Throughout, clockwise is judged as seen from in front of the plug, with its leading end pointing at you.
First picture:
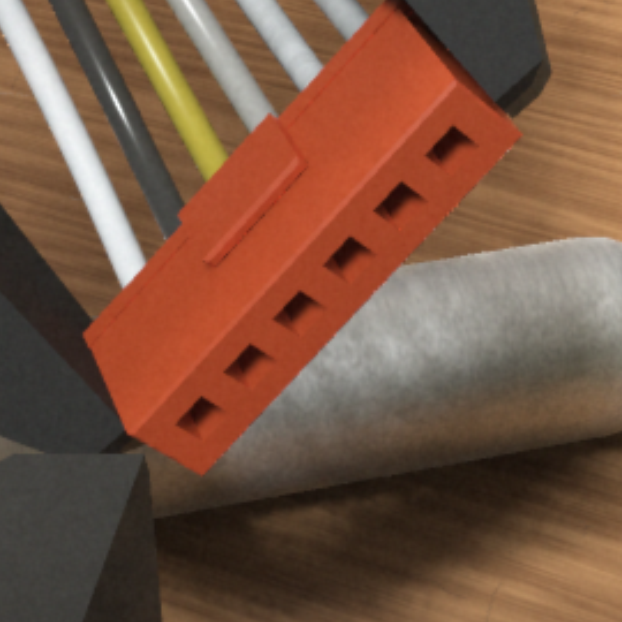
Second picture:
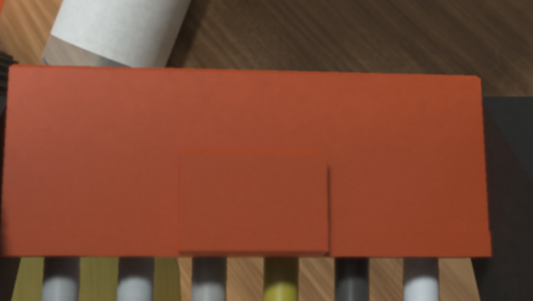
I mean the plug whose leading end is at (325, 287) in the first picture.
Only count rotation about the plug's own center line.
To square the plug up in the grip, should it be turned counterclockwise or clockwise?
clockwise

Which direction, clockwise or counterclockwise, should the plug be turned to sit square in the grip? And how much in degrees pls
clockwise, 7 deg

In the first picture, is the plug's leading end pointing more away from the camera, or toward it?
toward
